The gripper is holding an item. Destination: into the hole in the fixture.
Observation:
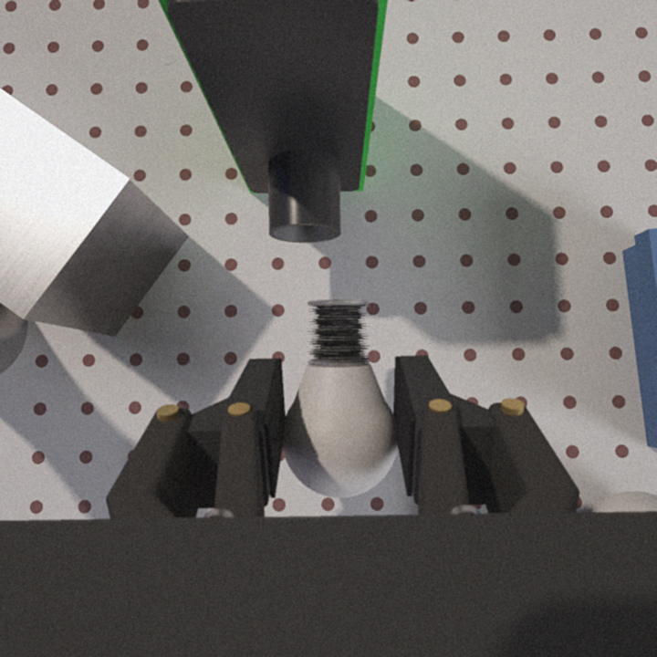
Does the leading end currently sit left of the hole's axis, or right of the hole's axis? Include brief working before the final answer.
Leading end at (338, 300), hole at (304, 233)
Gap along the axis ≈ 21.0 mm
Pushed straight in, it lands at (336, 222)
Its miss has a component of 31.9 px right
Scale that way ≈ 3.61 px/mm
Offset = 31.9 / 3.61 = 8.8 mm
So: Right
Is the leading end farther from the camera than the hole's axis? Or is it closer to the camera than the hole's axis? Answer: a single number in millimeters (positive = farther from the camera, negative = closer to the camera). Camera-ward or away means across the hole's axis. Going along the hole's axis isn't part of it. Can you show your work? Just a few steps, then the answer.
Leading end at (338, 300), hole at (304, 233)
Gap along the axis ≈ 21.0 mm
Pushed straight in, it lands at (336, 222)
Its miss has a component of 10.9 px closer to the camera
Scale that way ≈ 1.01 px/mm
Offset = 10.9 / 1.01 = 10.8 mm
So: -10.8
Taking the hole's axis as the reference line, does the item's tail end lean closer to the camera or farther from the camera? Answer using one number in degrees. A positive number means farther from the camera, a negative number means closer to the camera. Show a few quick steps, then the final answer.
Leading end at (338, 300)
50 mm back along its center line: (340, 488)
If it were straight, that would be at (341, 494)
The difference has a component of 4.7 px farther from the camera
At about 0.81 px/mm, that's 4.7 / 0.81 = 5.8 mm
Its tail end leans asin(5.8 / 50) = 7° that way, so its leading end points closer to the camera
So: +7
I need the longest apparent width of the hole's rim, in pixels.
61 px
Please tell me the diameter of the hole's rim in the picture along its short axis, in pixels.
17 px
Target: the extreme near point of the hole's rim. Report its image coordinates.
(303, 225)
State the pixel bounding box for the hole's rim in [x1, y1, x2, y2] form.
[274, 225, 335, 241]
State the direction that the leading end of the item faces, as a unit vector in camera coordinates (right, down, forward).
[-0.01, -1.00, -0.02]
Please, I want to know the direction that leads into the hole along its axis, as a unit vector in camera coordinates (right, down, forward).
[-0.02, -1.00, 0.09]
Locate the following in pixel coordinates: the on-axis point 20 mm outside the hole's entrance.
(305, 302)
